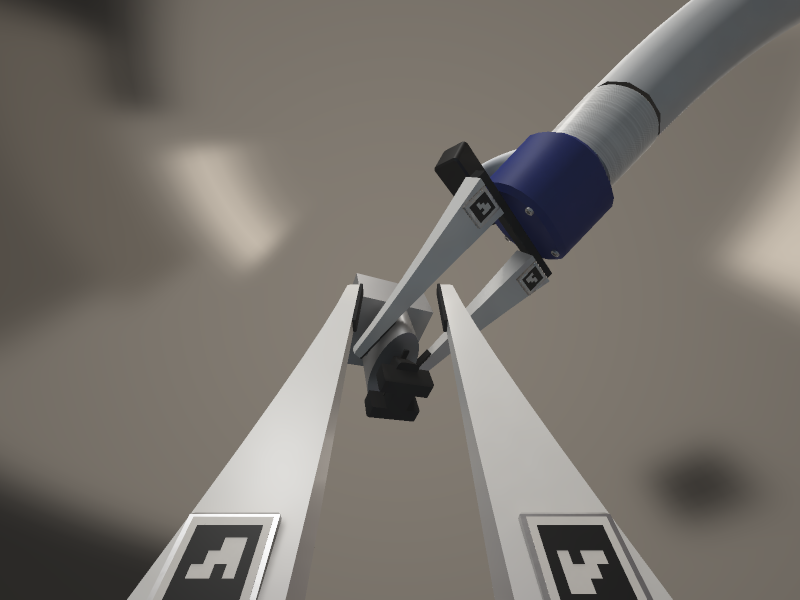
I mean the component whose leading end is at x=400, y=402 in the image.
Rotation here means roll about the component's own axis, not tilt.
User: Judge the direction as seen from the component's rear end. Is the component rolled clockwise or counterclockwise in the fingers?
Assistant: Clockwise
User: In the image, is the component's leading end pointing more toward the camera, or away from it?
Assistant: Toward
